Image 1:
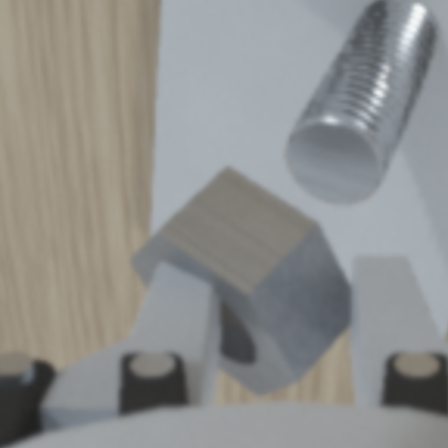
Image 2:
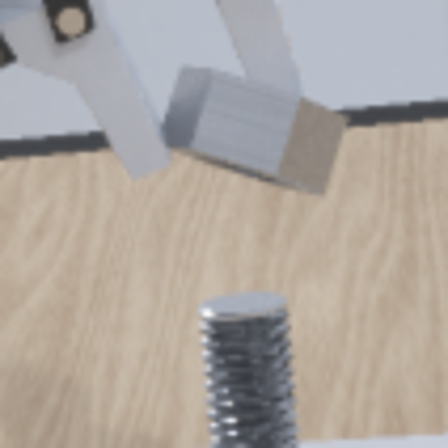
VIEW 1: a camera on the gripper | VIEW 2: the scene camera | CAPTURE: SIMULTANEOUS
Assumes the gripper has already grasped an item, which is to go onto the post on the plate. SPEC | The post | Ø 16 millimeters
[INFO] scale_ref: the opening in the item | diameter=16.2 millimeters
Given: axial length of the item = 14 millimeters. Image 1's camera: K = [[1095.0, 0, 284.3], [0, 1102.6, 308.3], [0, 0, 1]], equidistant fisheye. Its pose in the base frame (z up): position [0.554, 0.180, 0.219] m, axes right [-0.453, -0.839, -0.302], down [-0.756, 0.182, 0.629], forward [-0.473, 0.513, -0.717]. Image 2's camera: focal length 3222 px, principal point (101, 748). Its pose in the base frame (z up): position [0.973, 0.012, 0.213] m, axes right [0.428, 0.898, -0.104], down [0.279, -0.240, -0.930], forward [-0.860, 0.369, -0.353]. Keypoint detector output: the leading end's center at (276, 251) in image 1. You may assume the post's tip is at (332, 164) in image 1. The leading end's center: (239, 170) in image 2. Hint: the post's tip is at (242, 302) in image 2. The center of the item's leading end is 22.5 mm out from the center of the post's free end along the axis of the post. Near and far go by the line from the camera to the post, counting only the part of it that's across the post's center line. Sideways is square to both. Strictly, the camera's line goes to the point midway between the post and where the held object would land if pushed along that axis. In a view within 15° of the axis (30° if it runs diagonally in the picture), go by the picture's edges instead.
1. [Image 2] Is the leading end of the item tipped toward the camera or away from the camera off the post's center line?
Toward
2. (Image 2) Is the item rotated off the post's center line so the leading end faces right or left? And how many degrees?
Left, 23°
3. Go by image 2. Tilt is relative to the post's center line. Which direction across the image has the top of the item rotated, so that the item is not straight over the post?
Right
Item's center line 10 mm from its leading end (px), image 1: (227, 300)
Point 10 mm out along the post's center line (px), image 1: (314, 201)
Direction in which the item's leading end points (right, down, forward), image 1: [0.64, -0.66, 0.39]
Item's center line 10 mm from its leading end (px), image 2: (258, 112)
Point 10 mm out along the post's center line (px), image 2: (237, 244)
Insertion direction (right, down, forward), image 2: [0.10, 0.93, 0.35]
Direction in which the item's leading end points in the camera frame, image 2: [-0.30, 0.94, 0.12]
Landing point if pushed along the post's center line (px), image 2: (251, 301)
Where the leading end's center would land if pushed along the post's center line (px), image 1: (323, 161)
